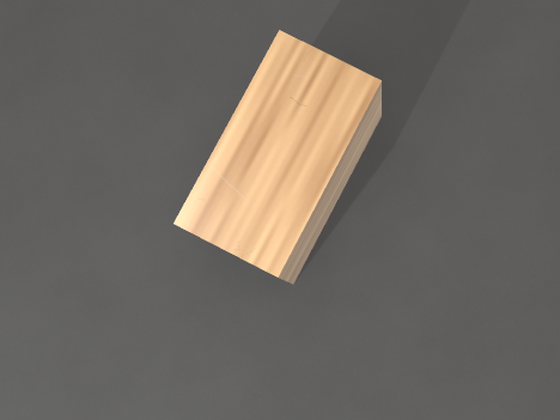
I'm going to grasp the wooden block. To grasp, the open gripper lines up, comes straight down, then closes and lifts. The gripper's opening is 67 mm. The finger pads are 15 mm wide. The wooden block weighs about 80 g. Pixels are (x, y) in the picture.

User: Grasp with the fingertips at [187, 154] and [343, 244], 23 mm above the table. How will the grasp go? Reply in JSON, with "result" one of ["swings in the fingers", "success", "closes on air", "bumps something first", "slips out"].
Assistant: {"result": "success"}
